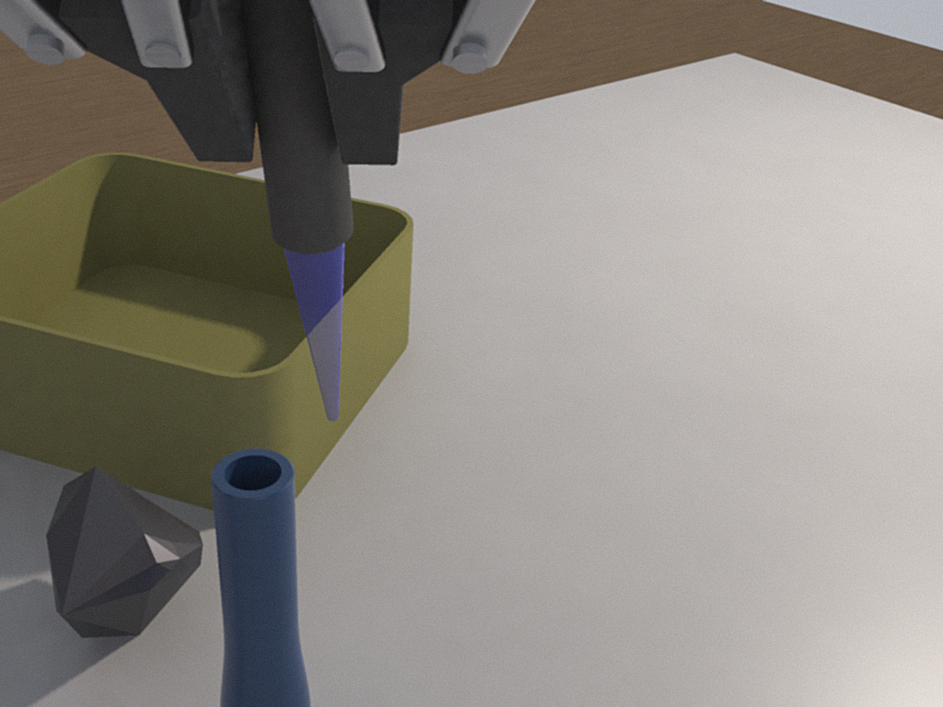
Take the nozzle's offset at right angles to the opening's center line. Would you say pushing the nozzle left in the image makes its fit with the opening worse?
No

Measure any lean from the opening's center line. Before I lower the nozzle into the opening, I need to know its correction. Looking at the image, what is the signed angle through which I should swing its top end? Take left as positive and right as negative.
-5°

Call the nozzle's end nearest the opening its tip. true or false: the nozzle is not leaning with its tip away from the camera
false
